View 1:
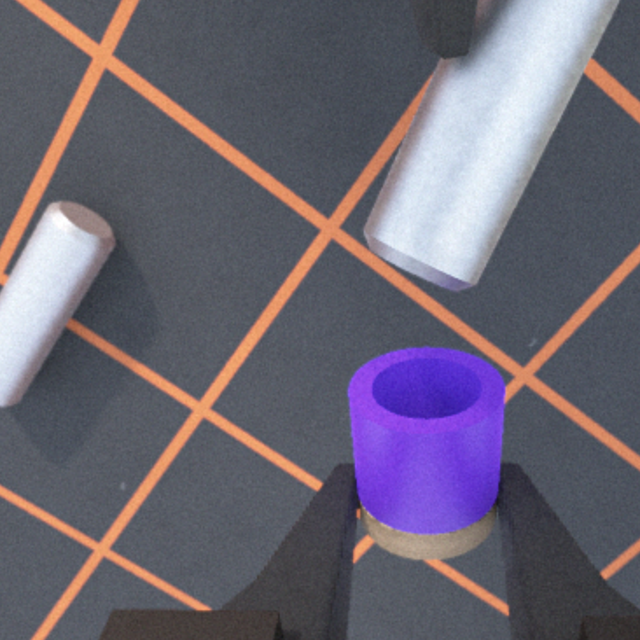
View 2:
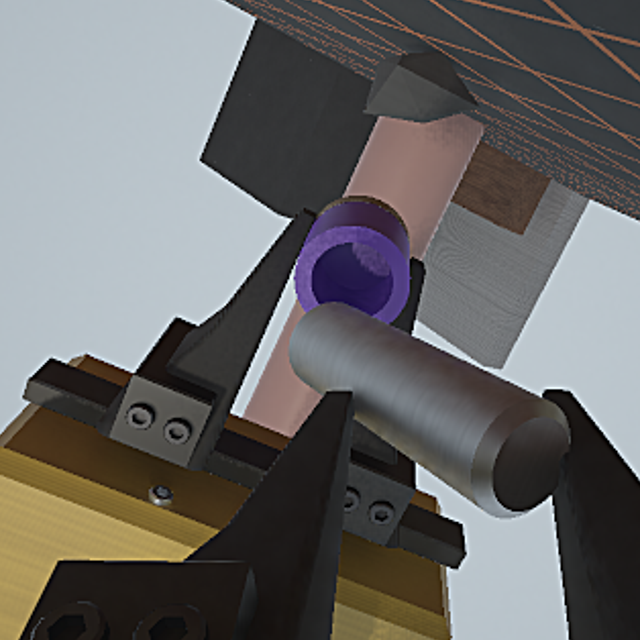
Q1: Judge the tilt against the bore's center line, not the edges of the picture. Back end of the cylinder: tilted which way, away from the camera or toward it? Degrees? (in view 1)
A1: Away from the camera, 20.0°
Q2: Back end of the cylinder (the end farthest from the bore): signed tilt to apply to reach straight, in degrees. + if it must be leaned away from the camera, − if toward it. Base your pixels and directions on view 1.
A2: -20.0°
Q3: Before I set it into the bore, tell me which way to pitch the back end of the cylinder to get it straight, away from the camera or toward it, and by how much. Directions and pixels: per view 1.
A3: Toward the camera by 20.0°
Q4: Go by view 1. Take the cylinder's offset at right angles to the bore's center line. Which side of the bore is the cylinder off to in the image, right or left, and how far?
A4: Left, 1.4 mm
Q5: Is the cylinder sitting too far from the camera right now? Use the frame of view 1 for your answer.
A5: No
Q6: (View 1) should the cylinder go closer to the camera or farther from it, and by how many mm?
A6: farther from the camera, 4.7 mm
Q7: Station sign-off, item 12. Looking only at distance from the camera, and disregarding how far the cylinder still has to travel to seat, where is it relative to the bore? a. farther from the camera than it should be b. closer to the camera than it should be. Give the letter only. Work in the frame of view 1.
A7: b
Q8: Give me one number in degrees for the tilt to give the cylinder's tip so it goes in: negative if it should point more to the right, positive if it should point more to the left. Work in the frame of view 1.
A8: -26.8°
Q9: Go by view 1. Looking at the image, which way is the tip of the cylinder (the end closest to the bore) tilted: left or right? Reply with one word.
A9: left
